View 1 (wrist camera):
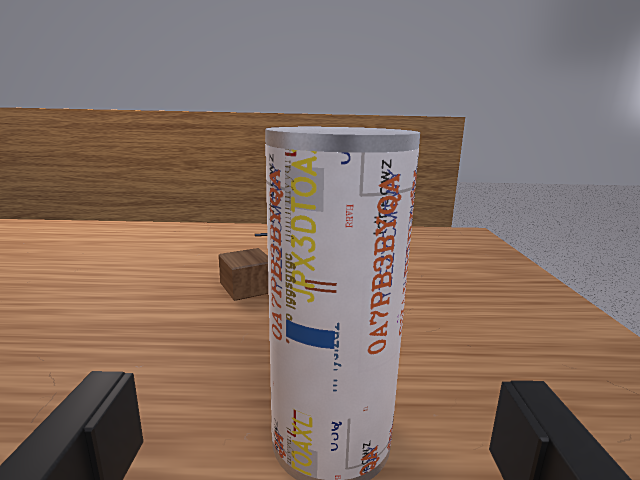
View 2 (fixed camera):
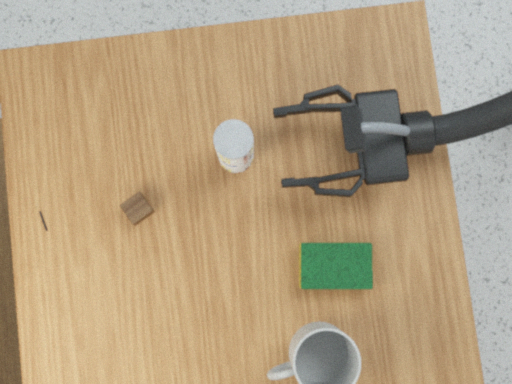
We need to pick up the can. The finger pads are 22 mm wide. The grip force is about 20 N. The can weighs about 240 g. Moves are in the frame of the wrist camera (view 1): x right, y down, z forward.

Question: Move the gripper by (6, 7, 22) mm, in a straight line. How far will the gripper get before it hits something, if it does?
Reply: All the way
